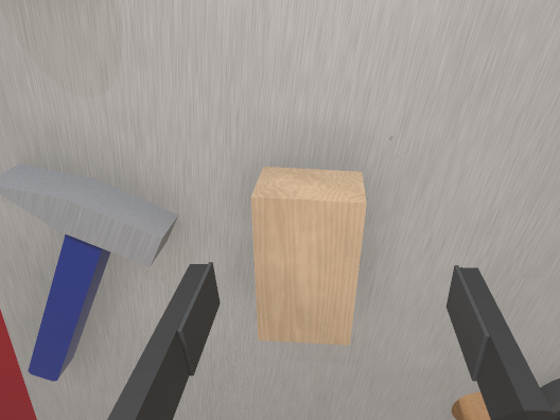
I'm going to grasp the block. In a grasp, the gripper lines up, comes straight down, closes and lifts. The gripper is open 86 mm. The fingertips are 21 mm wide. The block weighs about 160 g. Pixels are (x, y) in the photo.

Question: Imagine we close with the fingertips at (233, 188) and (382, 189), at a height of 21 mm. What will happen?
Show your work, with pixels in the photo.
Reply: Way in: clear.
The fingers overlap it by 16 mm from their tips.
Width at the pads: 61 mm
Once gripped, the pads press on it head-on.
Weight: about 160 g
Center of mass: (308, 259), 53 mm horizontally from the middle of where it's gripped
The pads can hold that.
Answer: It's held firmly, and lifts cleanly.
